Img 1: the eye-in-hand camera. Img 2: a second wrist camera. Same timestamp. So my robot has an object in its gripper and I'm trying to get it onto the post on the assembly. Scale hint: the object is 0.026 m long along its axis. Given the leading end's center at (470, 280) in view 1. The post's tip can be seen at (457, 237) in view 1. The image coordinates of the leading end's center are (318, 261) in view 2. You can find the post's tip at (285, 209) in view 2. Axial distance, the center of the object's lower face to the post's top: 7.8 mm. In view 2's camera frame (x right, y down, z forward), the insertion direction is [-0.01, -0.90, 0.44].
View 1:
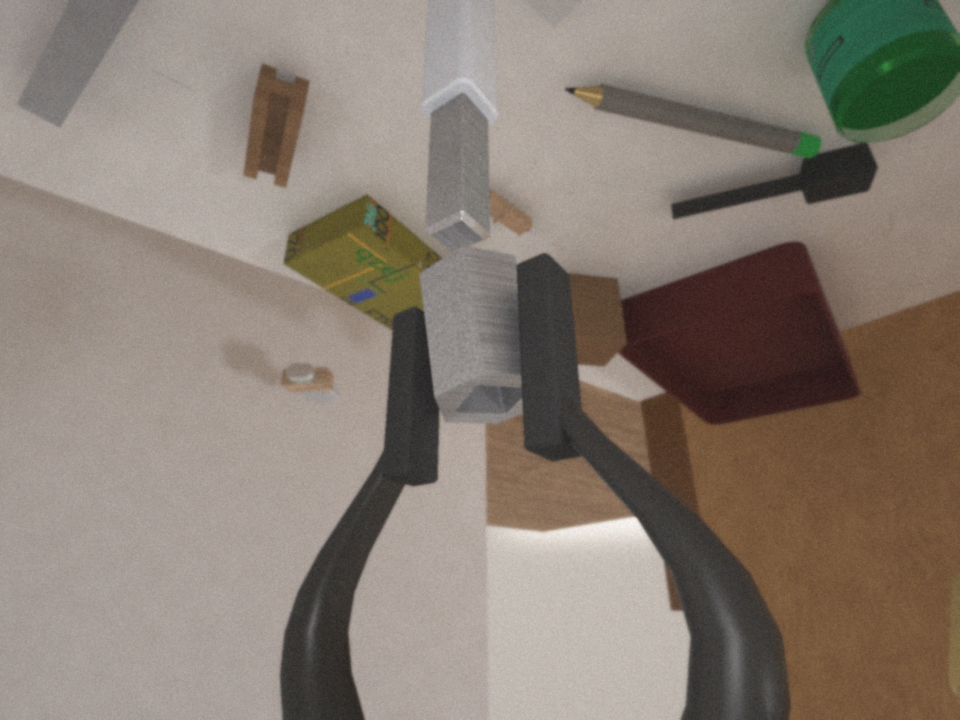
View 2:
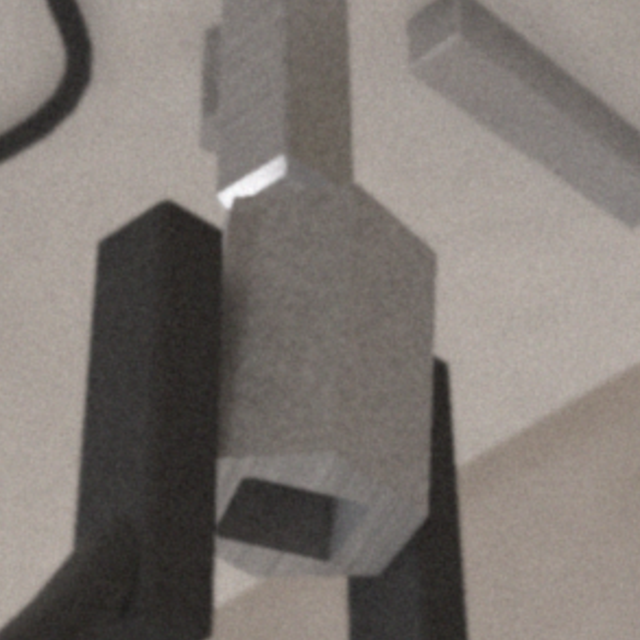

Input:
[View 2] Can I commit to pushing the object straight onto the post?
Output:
Not yet. Swing the object's rear end 6 degrees right and 8 degrees away from the camera, pivoting on its leading end. Turn it 30 degrees clockwise, as seen from its rear end. Shift the object 3 mm left and 3 mm away from the camera. Then guide it straight on.

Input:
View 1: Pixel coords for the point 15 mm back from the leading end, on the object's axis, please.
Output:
(482, 345)

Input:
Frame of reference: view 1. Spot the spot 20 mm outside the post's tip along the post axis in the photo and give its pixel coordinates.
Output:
(456, 327)

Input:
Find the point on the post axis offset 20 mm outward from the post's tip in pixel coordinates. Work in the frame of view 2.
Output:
(285, 400)

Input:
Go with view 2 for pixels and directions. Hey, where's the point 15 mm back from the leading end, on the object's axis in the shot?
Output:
(303, 401)

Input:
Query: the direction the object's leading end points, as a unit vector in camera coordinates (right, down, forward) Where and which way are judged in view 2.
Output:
[0.09, -0.83, 0.55]

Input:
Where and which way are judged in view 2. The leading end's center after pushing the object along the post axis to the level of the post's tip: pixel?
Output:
(317, 189)

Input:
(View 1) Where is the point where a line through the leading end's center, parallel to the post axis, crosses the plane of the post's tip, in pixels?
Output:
(470, 247)

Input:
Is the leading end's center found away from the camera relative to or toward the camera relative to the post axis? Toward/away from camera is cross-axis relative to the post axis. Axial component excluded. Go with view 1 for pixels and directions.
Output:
away

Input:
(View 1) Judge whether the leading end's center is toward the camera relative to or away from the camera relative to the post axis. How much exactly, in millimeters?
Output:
3 mm away
